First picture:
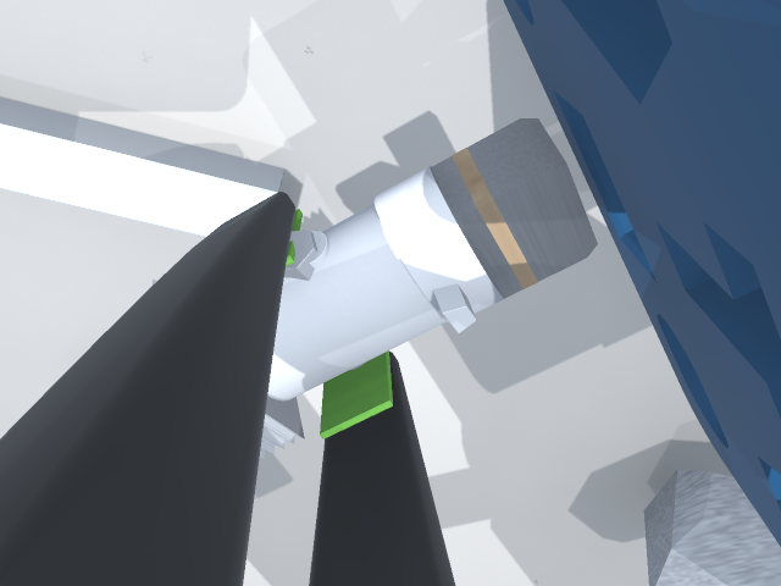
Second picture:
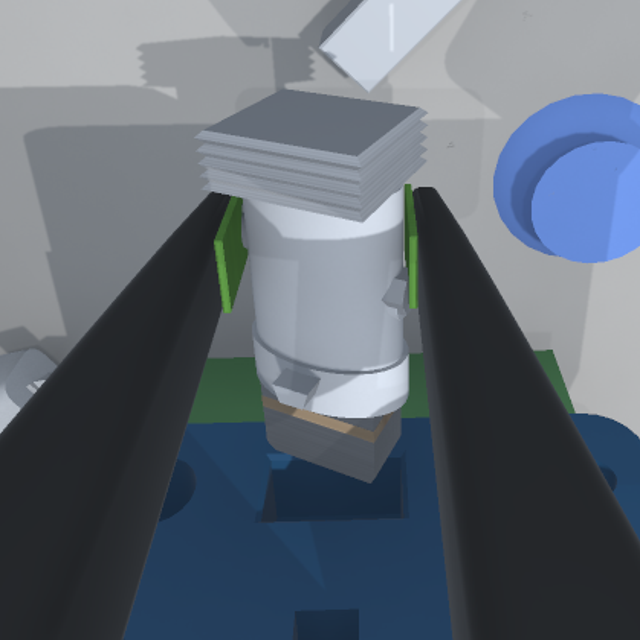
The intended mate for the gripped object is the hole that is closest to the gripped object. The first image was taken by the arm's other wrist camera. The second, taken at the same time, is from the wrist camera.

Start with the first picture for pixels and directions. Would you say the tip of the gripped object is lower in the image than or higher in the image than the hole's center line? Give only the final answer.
Higher
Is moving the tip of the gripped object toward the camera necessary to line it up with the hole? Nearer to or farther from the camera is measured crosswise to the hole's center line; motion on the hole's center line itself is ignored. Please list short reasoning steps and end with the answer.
The first picture: tip at (569, 183), hole at (603, 184)
The second picture: tip at (334, 447), hole at (334, 484)
Let g be the gap along the axis, d the offset away from the first picture's camera, and s the offset downward in the first picture
s ≈ -2.6 mm
In the first picture it looks 4.6 mm out along the axis: 0.99 g + 0.12 d = 4.6
In the second picture it looks 7.1 mm out along the axis: 0.68 g + 0.69 d - 0.25 s = 7.1
Solving: g = 4.0 mm, d = 5.4 mm
Final answer: Yes
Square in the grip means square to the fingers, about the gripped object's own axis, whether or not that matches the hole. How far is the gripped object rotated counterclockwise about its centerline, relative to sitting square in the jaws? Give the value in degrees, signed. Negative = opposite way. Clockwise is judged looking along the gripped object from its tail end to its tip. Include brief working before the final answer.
Across its tip, its midline runs from (555, 162) to (583, 206)
Square in the fingers, that would run from (560, 173) to (578, 195)
So it's rolled about 26° clockwise
Final answer: -26
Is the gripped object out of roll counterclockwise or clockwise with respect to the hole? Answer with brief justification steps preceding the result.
Across its tip, its midline runs from (555, 162) to (583, 206)
Matched to the hole, that would run from (560, 173) to (578, 195)
So it's rolled about 26° clockwise
Final answer: Clockwise
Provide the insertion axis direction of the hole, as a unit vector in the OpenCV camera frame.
[0.87, -0.45, -0.20]
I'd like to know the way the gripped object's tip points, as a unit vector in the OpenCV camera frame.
[0.87, -0.45, -0.20]
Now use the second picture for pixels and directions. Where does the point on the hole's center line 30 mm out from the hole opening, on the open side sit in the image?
(326, 365)
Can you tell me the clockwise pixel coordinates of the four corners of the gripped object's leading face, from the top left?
(302, 414), (393, 444), (370, 483), (275, 449)
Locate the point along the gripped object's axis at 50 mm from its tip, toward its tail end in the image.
(322, 234)
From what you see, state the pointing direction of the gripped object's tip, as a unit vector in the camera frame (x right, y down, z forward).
[0.01, 0.90, 0.44]
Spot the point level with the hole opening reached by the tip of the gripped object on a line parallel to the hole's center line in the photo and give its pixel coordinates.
(335, 461)
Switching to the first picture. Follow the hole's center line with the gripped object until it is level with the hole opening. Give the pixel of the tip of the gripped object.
(592, 171)
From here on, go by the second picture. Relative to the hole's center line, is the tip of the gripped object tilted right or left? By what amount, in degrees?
0°
